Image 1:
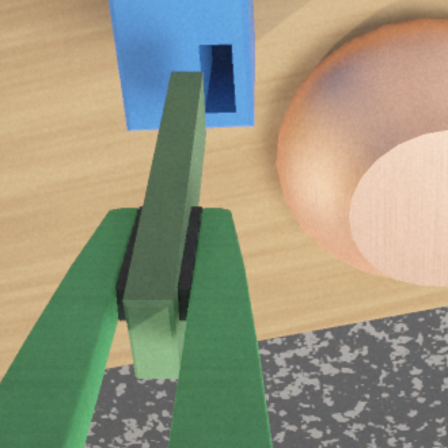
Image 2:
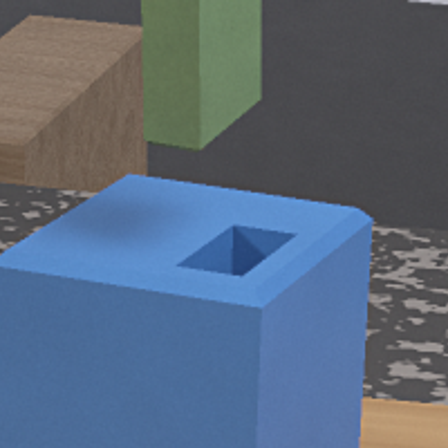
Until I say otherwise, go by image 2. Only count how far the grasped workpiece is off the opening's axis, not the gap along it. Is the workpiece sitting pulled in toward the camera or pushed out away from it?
Pushed out away from the camera, 4 mm.
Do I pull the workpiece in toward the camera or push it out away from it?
Pull it in toward the camera, 4 mm.
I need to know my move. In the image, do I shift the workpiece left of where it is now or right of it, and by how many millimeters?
Right of it, 5 mm
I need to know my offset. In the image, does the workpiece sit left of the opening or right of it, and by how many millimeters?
Left of it, 5 mm
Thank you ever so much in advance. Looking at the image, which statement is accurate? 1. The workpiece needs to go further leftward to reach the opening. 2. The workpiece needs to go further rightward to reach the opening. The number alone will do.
2
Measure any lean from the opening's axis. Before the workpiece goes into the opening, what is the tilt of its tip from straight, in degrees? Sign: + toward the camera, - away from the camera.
-6.1°
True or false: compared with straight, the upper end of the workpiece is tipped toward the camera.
True
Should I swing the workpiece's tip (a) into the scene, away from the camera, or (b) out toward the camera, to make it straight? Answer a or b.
b
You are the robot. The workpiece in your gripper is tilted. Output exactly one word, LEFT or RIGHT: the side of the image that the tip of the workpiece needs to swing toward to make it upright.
LEFT
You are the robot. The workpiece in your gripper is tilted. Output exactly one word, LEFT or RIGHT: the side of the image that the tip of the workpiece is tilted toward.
RIGHT
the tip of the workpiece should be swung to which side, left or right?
left
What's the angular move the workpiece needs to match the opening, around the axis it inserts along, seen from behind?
2.3 degrees counterclockwise
